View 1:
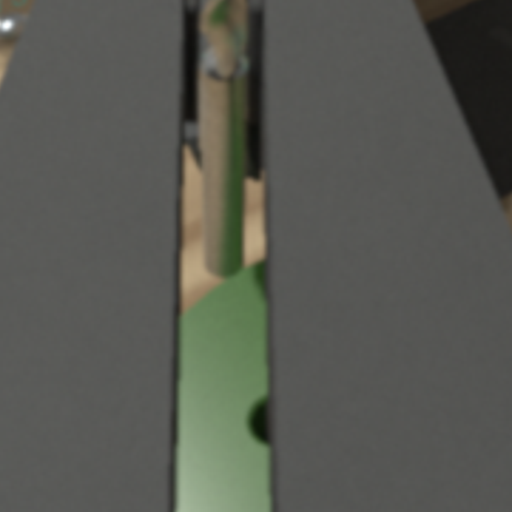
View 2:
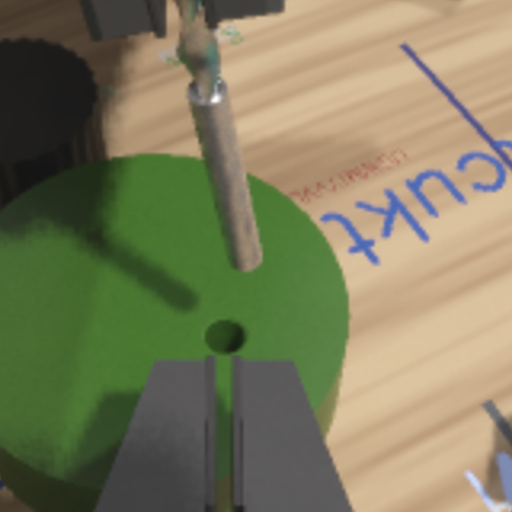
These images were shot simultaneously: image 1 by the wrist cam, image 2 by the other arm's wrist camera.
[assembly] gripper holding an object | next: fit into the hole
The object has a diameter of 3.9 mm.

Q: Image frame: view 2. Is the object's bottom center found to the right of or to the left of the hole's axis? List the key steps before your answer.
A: Bottom at (245, 259), hole at (224, 335)
Gap along the axis ≈ 21.4 mm
Pushed straight in, it lands at (243, 359)
Its miss has a component of 18.9 px right
Scale that way ≈ 7.84 px/mm
Offset = 18.9 / 7.84 = 2.4 mm
Answer: right

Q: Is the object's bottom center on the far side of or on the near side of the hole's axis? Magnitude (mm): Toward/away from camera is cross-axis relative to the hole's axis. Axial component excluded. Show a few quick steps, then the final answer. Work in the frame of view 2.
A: View 2: bottom at (245, 259), hole at (224, 335)
View 1: bottom at (223, 263), hole at (276, 419)
Let g be the gap along the axis, d the offset away from view 2's camera, and s the offset to the right in view 2
s ≈ 2.4 mm
In view 2 it looks 8.4 mm out along the axis: 0.54 g + 0.84 d - 0.01 s = 8.4
In view 1 it looks 14.4 mm out along the axis: 0.51 g - 0.83 d + 0.22 s = 14.4
Solving: g = 21.3 mm, d = -3.6 mm
Answer: near side, 3.6 mm
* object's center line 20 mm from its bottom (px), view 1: (223, 121)
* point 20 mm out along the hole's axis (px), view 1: (249, 304)
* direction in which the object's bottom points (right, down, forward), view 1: [0.00, 0.75, 0.66]
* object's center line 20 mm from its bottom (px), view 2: (218, 140)
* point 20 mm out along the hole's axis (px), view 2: (224, 240)
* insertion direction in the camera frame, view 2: [0.00, 0.48, 0.88]
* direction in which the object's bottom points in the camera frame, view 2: [0.15, 0.47, 0.87]
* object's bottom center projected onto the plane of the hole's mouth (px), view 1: (254, 387)

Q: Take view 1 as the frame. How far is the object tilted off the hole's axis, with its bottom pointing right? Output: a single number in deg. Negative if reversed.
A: -8
